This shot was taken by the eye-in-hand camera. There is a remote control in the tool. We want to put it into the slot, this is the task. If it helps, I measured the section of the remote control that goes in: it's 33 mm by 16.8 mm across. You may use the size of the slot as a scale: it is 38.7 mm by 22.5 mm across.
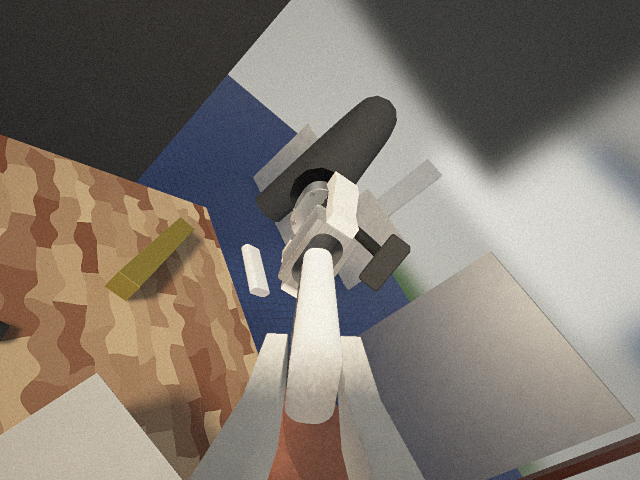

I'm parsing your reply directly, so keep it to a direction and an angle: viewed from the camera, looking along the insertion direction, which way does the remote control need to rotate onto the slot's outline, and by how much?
clockwise 27°

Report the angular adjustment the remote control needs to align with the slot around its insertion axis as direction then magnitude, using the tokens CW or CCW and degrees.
CW 27

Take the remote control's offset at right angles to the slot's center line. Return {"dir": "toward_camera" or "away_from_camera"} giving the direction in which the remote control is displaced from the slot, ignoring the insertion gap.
{"dir": "away_from_camera"}

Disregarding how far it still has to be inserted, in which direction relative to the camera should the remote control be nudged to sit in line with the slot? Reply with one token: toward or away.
toward

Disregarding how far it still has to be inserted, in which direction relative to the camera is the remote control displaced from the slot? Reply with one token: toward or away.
away

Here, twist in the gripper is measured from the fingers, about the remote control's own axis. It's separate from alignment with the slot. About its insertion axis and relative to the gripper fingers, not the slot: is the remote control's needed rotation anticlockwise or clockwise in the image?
anticlockwise

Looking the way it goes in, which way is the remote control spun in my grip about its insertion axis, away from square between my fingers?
Clockwise
